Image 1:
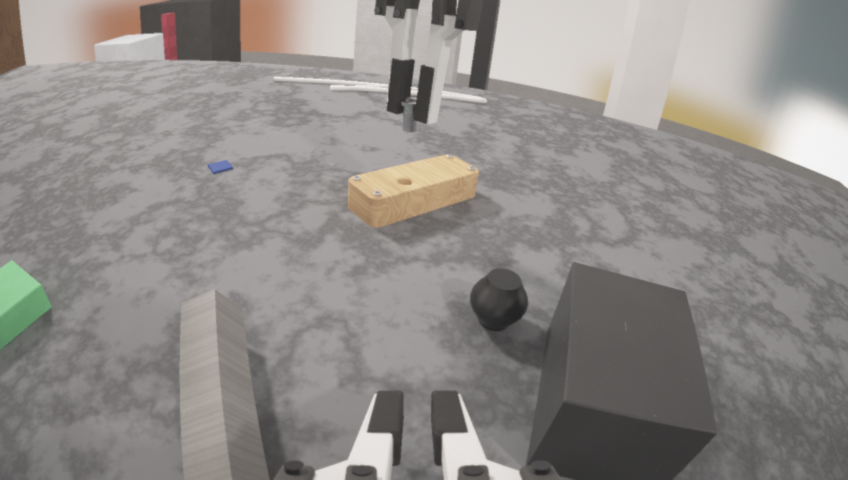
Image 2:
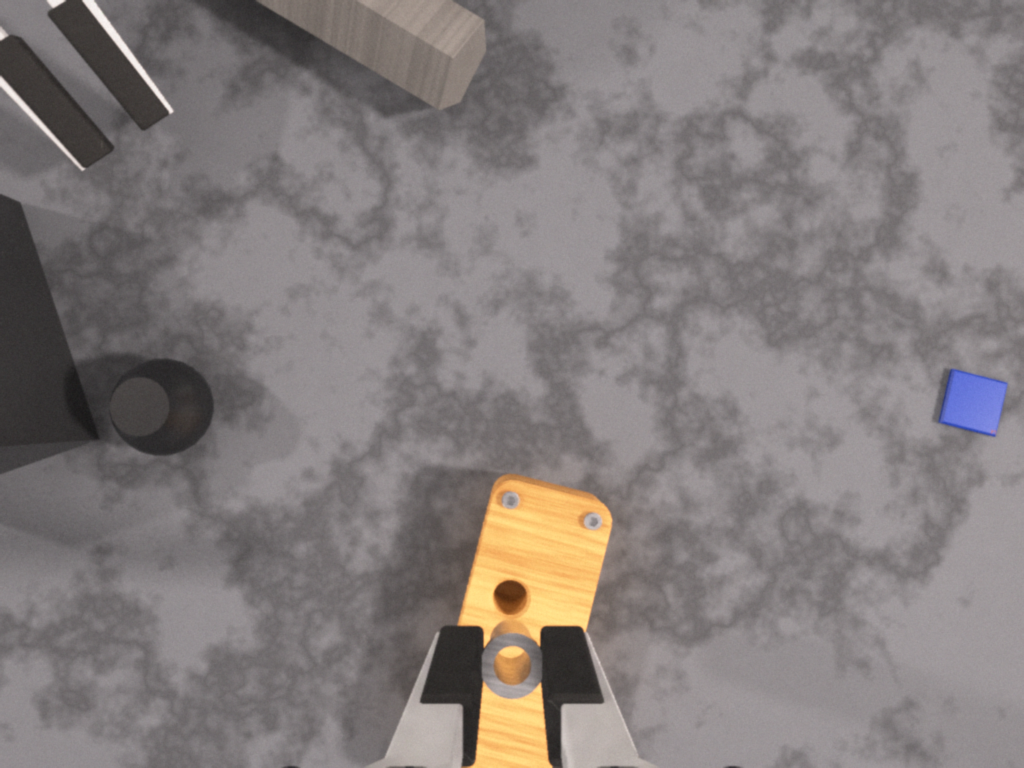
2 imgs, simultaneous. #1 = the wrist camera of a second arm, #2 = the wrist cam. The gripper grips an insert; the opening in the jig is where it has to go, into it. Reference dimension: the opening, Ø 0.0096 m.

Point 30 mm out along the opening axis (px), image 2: (510, 633)
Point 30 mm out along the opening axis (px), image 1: (409, 137)
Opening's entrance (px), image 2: (510, 598)
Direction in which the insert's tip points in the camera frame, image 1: [-0.05, 0.81, 0.59]
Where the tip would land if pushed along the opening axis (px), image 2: (509, 598)
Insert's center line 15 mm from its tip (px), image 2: (512, 660)
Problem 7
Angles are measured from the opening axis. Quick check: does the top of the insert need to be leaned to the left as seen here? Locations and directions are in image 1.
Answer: No.
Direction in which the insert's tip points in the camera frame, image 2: [-0.02, 0.10, 0.99]
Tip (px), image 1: (410, 129)
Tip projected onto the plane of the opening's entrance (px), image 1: (405, 181)
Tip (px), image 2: (510, 640)
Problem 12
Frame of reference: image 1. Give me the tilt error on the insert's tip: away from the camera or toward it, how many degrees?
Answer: Away from the camera, 3°
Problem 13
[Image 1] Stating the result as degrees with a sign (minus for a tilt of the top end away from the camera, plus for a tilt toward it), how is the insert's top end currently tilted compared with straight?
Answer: +3°
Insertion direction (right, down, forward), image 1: [-0.10, 0.83, 0.55]
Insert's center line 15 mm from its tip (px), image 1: (411, 106)
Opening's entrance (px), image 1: (405, 181)
